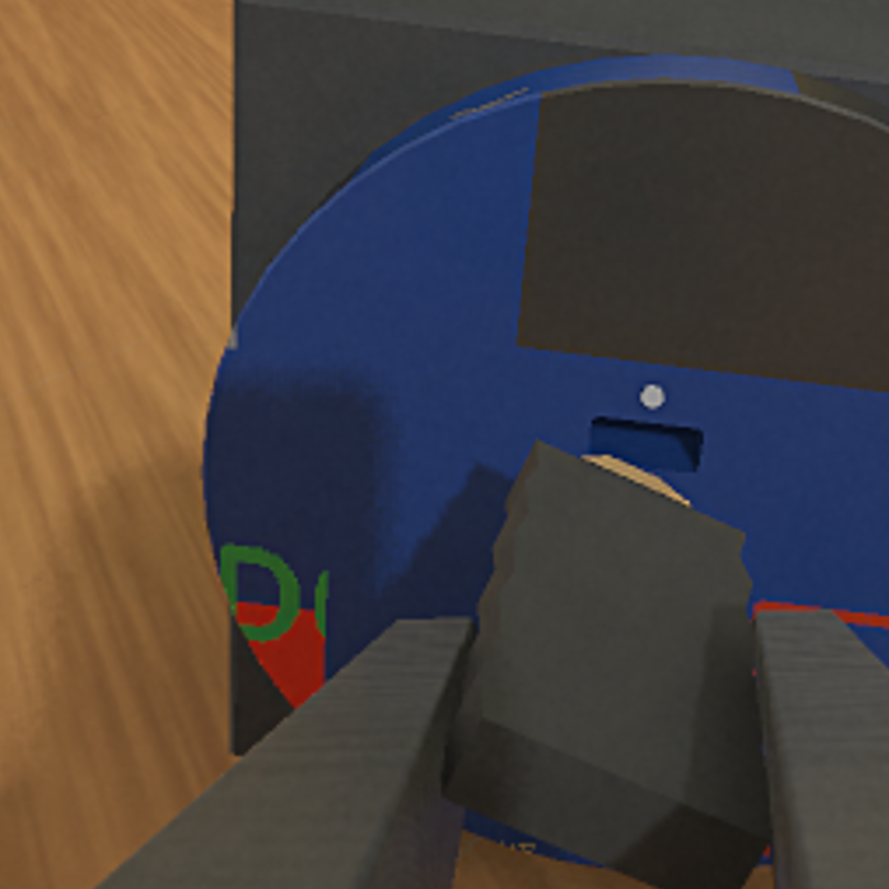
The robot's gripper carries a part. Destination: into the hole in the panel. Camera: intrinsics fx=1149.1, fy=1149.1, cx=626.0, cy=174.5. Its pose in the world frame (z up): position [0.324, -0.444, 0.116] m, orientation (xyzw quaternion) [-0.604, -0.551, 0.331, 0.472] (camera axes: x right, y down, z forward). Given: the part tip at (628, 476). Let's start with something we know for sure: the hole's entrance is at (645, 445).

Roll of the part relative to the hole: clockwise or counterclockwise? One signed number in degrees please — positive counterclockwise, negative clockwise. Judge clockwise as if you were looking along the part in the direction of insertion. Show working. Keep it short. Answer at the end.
Across its tip, its midline runs from (602, 464) to (654, 488)
Matched to the hole, that would run from (599, 472) to (657, 480)
So it's rolled about 18° clockwise
Final answer: -18
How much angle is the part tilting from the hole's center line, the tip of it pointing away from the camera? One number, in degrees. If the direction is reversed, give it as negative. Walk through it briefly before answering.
Tip at (628, 476)
30 mm back along its center line: (610, 751)
If it were straight, that would be at (609, 797)
The difference has a component of 44.3 px toward the camera
At about 14.26 px/mm, that's 44.3 / 14.26 = 3.1 mm
Its tail end leans asin(3.1 / 30) = 6° that way, so its tip points away from the camera
Final answer: +6
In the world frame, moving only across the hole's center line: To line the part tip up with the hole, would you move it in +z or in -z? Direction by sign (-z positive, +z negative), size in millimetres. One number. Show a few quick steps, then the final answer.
Move right ≈ 1.3 mm, along [0.21, 0.97, 0.08]
Move away from the camera ≈ 5.2 mm, along [0.02, 0.08, -1.00]
z: 1.3 × 0.08 + 5.2 × -1.0 = -5.1 mm
Final answer: +5.1
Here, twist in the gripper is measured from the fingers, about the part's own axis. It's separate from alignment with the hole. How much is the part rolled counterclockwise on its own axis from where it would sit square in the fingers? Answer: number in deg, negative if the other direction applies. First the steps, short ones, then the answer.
Across its tip, its midline runs from (602, 464) to (654, 488)
Square in the fingers, that would run from (599, 477) to (657, 475)
So it's rolled about 28° clockwise
Final answer: -28
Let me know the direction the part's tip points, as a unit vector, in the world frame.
[-0.97, 0.22, -0.10]
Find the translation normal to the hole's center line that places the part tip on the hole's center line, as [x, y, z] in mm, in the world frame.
[0.4, 1.7, -5.1]
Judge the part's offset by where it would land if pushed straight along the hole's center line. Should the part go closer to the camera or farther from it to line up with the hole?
Farther
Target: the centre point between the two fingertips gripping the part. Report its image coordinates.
(616, 653)
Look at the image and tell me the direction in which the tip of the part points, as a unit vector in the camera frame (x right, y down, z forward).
[0.03, -0.23, 0.97]
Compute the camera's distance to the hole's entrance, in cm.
10.7 cm
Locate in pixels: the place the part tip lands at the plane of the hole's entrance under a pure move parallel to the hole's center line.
(633, 393)
